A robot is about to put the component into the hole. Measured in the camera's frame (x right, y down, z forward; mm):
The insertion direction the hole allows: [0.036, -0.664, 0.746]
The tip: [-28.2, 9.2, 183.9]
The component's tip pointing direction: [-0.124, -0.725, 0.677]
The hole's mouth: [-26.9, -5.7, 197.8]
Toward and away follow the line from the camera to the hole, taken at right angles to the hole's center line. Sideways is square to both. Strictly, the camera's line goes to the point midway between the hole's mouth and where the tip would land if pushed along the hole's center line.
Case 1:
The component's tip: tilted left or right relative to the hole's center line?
left
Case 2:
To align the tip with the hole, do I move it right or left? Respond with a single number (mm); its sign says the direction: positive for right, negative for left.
0.1
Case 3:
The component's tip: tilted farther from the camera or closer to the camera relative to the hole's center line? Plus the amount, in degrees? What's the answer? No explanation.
3° closer
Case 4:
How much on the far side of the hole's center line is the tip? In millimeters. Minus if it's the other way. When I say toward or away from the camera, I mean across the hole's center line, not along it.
2.0
